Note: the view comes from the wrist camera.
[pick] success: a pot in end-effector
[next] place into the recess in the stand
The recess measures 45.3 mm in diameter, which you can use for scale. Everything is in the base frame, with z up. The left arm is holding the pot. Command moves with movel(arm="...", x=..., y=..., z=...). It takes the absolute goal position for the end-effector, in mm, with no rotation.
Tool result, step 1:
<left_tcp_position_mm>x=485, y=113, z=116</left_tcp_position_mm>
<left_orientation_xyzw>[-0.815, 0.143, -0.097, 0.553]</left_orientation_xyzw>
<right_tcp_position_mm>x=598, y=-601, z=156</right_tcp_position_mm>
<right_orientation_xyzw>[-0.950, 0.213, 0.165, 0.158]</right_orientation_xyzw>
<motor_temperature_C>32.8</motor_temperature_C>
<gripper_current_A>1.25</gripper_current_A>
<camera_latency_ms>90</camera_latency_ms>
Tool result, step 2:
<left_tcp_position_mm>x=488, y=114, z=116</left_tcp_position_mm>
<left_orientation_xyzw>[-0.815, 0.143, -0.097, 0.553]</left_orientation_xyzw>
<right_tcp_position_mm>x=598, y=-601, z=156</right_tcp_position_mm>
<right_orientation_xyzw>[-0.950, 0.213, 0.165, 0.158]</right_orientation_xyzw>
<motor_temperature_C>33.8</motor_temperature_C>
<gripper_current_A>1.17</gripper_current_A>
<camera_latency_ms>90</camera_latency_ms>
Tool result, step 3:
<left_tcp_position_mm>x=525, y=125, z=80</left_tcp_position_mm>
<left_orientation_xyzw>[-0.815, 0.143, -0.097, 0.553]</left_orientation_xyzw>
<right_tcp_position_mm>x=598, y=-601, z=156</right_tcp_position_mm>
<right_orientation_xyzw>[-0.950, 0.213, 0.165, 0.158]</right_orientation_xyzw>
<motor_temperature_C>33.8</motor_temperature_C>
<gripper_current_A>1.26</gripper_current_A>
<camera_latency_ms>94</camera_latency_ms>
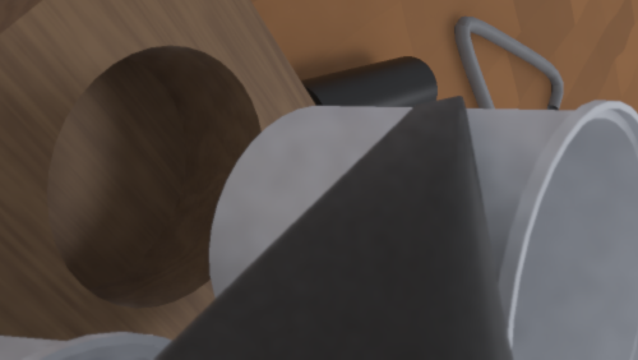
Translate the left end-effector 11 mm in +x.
movel(arm="left", x=536, y=125, z=80)
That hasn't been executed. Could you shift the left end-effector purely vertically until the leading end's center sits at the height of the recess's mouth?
movel(arm="left", x=525, y=125, z=57)
